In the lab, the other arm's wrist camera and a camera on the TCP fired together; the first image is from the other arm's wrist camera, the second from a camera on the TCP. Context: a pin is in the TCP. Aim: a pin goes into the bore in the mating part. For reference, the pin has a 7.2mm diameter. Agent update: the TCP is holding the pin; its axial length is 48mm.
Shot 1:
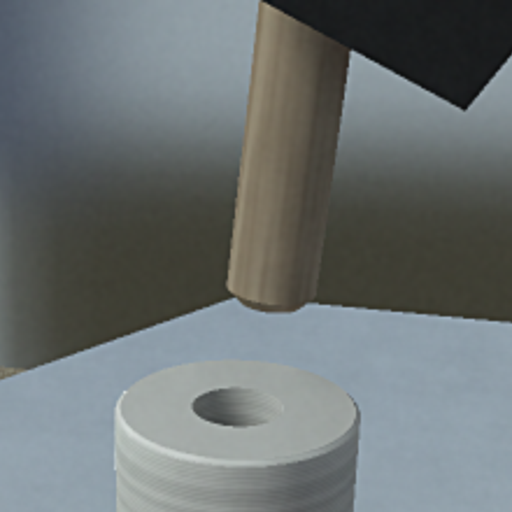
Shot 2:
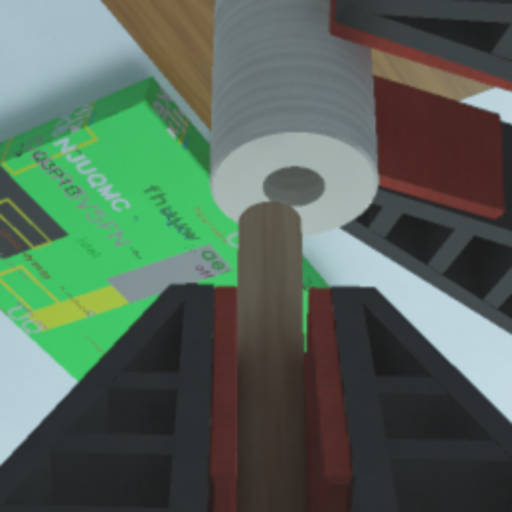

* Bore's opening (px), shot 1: (237, 406)
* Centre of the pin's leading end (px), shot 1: (269, 302)
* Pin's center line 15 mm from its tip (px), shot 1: (294, 110)
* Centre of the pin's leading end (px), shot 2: (269, 216)
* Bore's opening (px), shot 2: (293, 187)
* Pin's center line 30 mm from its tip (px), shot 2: (270, 434)
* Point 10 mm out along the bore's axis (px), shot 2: (294, 255)
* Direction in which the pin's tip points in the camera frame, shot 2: [0.03, -0.81, 0.59]
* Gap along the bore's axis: 7.3 mm
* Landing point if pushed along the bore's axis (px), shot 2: (269, 166)
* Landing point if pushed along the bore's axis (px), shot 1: (266, 387)

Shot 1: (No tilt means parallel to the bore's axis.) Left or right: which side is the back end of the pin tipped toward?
Right

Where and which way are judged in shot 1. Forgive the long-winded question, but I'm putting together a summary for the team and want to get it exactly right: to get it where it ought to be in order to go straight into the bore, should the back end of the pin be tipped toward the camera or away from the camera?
Toward

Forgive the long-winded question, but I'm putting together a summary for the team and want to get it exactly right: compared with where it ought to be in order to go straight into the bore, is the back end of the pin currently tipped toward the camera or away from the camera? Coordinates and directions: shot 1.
Away

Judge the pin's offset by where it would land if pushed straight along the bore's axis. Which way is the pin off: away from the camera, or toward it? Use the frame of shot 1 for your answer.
away

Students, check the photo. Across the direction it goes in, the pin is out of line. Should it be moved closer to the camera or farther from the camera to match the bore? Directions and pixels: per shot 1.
Closer

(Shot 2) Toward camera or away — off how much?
3.7 mm toward the camera.

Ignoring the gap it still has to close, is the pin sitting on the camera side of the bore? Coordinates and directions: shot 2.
Yes

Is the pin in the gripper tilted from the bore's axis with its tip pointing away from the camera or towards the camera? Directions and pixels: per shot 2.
Away
